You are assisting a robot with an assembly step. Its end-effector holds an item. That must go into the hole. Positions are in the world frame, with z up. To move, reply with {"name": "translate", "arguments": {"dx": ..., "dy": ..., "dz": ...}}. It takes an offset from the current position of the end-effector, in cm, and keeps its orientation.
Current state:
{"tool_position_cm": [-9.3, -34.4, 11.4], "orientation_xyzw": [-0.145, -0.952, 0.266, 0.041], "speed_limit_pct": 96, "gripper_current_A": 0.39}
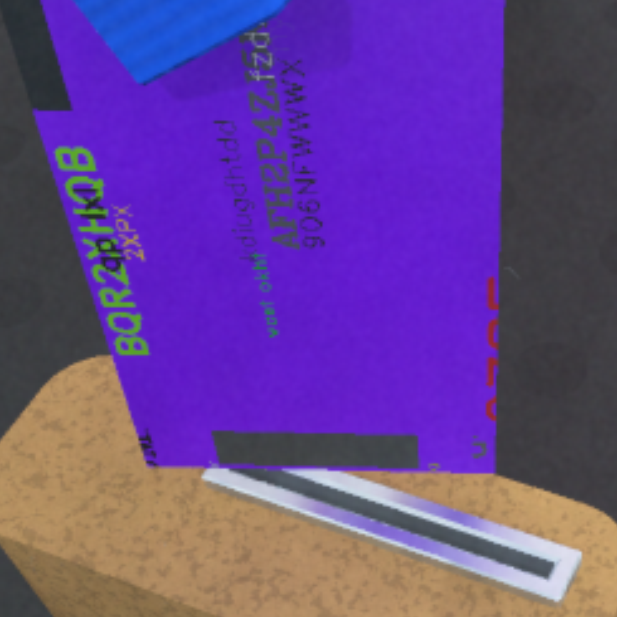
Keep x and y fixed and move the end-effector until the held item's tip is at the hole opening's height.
{"name": "translate", "arguments": {"dx": 0.0, "dy": 0.0, "dz": -0.5}}
